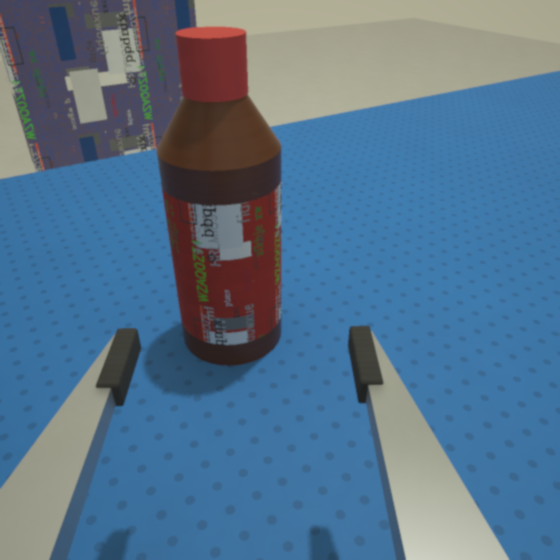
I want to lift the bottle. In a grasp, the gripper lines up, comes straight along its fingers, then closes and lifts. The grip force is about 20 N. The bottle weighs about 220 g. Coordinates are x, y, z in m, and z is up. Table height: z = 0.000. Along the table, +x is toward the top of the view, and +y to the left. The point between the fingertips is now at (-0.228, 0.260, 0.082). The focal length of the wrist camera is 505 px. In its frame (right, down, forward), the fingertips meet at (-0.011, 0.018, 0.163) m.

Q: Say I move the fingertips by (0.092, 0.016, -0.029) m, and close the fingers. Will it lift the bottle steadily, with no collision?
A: Yes
